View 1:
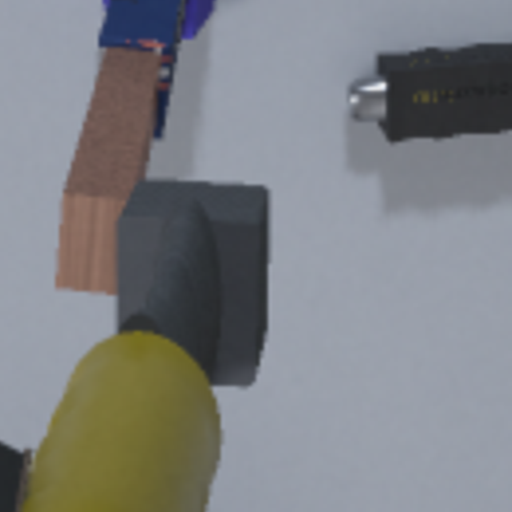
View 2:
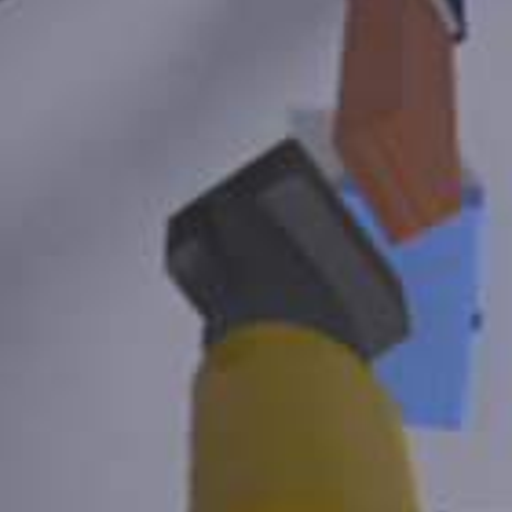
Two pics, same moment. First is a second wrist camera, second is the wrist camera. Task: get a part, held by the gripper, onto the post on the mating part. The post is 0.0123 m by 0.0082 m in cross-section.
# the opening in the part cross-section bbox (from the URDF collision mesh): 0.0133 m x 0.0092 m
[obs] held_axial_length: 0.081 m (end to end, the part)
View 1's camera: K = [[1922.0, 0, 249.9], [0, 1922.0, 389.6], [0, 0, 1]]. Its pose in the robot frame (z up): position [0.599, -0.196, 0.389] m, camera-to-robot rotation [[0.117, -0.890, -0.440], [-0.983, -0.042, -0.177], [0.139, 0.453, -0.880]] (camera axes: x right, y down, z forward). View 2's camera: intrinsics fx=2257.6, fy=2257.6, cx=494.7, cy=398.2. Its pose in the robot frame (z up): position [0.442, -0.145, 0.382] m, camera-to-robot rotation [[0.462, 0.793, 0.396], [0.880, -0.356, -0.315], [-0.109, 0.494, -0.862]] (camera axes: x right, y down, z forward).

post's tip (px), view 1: (92, 245)
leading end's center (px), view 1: (201, 261)
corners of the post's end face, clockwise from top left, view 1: (62, 193), (131, 201), (122, 296), (54, 288)
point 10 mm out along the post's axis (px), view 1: (84, 277)
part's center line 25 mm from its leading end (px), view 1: (171, 347)
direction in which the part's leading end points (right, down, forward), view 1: [0.11, -0.43, 0.90]
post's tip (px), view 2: (396, 179)
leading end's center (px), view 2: (285, 253)
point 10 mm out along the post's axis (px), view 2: (395, 215)
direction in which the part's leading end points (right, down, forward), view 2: [-0.11, -0.39, 0.91]
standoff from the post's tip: 2.8 mm
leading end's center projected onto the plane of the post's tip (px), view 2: (287, 243)
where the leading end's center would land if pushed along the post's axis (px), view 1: (202, 252)
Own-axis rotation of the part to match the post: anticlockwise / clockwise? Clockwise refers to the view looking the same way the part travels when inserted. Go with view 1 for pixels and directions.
clockwise
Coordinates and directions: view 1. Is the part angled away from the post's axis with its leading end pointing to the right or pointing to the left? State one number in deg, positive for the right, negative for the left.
5
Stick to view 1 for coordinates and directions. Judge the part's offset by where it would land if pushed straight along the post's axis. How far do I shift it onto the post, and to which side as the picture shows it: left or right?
13.1 mm to the left
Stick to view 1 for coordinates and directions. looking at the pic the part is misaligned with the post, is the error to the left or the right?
to the right
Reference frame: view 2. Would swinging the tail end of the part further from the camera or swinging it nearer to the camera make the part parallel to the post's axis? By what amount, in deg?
3° further
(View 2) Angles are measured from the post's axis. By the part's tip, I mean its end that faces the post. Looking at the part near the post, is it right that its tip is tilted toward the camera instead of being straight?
No
